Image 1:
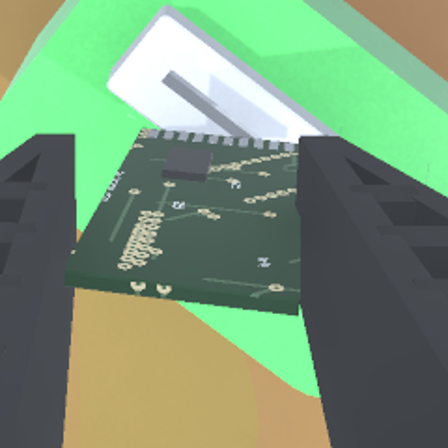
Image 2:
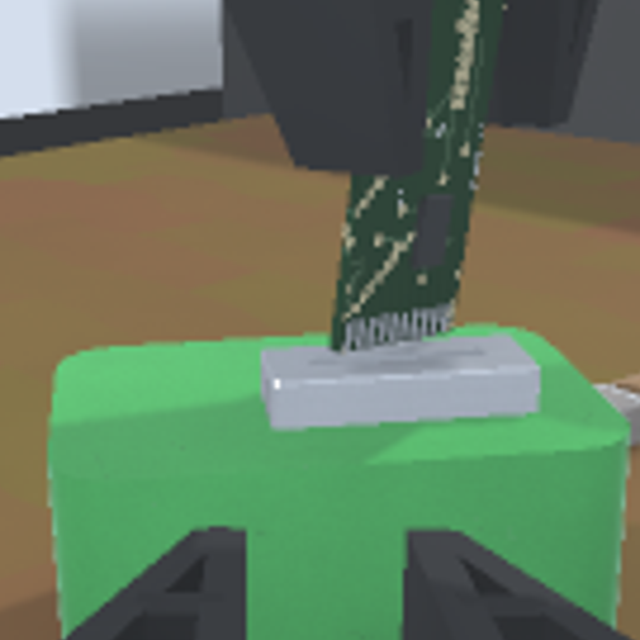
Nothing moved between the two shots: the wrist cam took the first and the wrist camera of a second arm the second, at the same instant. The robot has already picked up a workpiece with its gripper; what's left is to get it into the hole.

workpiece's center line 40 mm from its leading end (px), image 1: [185, 264]
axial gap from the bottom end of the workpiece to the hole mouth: 1.4 mm
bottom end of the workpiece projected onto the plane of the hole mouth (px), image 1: [220, 137]
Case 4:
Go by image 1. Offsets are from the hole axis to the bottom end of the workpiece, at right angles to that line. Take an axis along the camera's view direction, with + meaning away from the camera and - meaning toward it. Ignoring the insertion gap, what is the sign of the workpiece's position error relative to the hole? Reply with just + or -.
+
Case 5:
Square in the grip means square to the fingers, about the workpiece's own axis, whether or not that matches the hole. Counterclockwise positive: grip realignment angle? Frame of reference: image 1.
+2°
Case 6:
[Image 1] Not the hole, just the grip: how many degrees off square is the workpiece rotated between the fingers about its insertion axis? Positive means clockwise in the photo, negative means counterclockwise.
2°
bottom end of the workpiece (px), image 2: [392, 341]
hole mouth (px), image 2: [396, 357]
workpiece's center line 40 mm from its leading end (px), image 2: [439, 20]
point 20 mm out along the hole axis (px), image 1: [236, 186]
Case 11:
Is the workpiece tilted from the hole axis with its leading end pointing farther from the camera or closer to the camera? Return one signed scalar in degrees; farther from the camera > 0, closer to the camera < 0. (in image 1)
5
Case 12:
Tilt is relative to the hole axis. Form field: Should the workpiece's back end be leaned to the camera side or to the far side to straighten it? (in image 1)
The back end should be leaned 5° to the far side.
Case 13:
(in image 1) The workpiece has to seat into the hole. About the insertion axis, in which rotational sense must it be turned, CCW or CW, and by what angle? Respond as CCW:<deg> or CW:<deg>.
CW:35
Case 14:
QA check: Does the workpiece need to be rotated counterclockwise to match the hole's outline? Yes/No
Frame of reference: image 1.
No
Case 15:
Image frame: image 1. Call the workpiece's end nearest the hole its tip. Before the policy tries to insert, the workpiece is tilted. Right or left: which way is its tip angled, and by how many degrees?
Right, 6 degrees
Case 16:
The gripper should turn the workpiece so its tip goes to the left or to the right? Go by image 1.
So the tip goes to the left.
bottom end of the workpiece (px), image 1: [220, 140]
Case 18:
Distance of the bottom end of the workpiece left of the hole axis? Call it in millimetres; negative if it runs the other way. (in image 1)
1.5
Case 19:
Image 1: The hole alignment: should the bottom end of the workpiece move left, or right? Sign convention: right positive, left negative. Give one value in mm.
1.5
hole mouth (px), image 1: [230, 124]
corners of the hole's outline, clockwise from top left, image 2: [308, 359], [480, 349], [485, 354], [310, 365]
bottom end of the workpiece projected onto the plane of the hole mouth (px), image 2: [392, 351]
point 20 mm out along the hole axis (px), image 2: [398, 201]
